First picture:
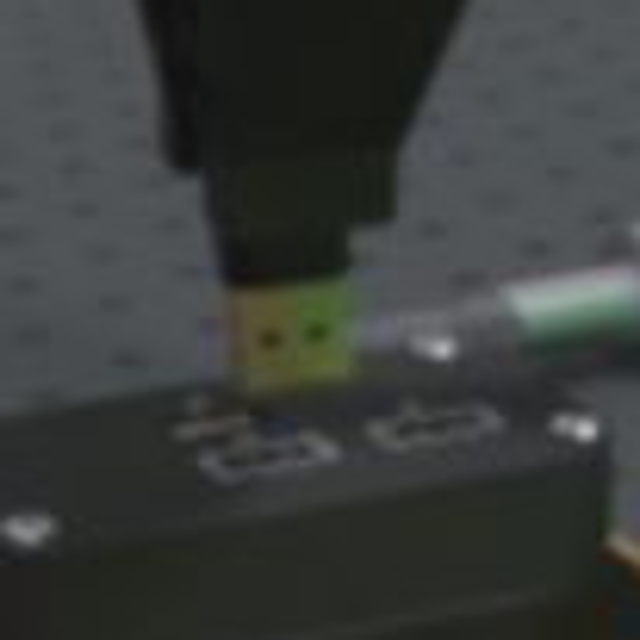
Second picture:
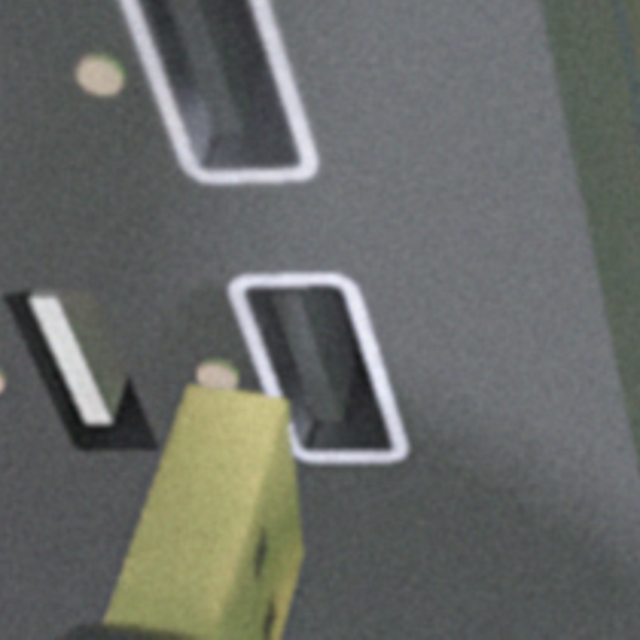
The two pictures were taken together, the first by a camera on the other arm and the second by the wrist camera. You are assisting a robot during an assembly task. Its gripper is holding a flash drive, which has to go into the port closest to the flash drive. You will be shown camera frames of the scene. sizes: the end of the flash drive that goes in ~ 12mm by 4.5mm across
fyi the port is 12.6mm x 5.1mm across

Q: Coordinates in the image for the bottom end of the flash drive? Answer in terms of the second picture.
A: (248, 469)
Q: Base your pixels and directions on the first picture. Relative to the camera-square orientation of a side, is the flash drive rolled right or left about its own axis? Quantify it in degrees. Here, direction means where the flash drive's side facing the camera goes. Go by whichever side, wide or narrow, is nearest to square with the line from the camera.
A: 15° right
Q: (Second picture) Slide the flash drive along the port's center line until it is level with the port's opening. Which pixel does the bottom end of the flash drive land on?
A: (289, 324)
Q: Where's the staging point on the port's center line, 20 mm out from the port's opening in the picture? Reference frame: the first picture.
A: (262, 288)
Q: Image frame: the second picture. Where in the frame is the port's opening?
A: (321, 371)
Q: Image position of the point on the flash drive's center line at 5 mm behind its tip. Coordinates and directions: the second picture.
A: (218, 566)
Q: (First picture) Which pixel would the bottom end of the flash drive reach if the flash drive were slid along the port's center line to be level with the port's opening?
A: (293, 449)
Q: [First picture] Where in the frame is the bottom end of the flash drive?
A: (291, 378)
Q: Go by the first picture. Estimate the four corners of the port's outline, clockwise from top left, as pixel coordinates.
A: (205, 459), (310, 440), (332, 455), (226, 474)
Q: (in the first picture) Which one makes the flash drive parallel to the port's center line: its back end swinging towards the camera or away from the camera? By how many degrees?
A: 1° towards
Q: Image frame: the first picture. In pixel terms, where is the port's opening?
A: (268, 457)
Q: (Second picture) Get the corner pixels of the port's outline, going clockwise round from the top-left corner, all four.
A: (240, 284), (342, 282), (397, 452), (301, 452)
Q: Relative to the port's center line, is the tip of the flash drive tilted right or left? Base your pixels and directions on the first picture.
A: Right
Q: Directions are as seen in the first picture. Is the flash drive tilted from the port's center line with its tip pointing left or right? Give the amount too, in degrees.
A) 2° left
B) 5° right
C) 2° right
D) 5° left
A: C
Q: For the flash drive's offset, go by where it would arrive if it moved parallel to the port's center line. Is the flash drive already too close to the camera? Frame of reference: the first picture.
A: No
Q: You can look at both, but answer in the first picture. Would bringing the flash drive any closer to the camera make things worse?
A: No
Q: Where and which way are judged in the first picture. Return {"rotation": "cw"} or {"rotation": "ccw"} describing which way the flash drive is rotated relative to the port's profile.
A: {"rotation": "cw"}
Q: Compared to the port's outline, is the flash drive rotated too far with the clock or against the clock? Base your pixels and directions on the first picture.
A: with
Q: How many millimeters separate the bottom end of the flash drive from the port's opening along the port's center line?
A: 9 mm
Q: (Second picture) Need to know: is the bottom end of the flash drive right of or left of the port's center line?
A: Left
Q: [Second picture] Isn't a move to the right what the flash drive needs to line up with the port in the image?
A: Yes
